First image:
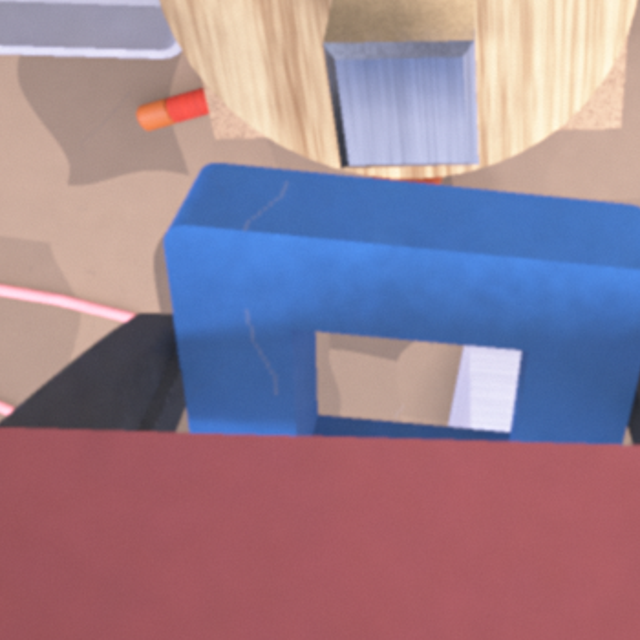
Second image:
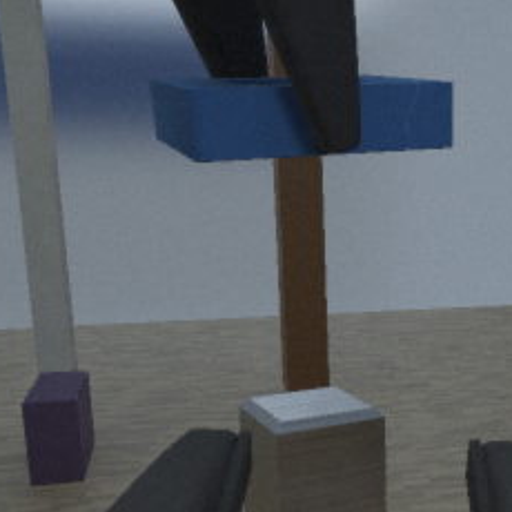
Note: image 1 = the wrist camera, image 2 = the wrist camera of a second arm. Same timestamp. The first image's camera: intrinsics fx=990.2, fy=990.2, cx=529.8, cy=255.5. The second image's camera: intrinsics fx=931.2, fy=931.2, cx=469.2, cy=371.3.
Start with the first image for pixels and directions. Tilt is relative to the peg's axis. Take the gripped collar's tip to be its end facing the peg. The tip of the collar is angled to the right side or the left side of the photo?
It is angled to the right side.
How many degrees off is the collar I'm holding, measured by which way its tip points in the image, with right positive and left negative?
4.7°
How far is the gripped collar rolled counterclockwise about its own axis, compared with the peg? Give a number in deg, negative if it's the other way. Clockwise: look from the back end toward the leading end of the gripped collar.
-5.9
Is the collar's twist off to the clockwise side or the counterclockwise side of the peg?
clockwise
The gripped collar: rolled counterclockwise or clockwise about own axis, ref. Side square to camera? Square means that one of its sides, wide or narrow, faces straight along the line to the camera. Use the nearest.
Counterclockwise
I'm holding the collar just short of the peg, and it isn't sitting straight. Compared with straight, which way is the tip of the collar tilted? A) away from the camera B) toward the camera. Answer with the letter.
A
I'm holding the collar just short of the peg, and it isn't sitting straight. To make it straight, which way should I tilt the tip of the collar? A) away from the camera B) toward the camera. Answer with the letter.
B
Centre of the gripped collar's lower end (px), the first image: x=418, y=351
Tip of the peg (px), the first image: x=404, y=113
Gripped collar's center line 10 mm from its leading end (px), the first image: x=409, y=407
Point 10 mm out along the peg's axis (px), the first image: x=401, y=145
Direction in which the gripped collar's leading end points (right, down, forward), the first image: [0.02, -0.59, 0.81]
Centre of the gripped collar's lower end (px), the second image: x=297, y=142
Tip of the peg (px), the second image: x=310, y=402
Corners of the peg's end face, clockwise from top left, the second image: x=249, y=398, x=334, y=386, x=372, y=407, x=281, y=421
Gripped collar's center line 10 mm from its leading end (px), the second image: x=294, y=94
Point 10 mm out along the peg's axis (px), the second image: x=308, y=359
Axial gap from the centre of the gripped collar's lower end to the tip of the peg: 56.6 mm
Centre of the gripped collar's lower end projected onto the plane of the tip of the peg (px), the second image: x=307, y=397
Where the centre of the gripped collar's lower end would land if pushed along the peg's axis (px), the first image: x=428, y=117
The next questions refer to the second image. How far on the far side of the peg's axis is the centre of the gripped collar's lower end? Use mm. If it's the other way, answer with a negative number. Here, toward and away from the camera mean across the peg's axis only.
4.1
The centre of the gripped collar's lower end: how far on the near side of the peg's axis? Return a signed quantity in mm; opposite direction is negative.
-4.1
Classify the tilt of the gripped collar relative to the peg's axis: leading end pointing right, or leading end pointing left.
Right
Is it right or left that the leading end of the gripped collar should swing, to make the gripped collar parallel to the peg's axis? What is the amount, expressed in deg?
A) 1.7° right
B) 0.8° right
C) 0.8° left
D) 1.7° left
D
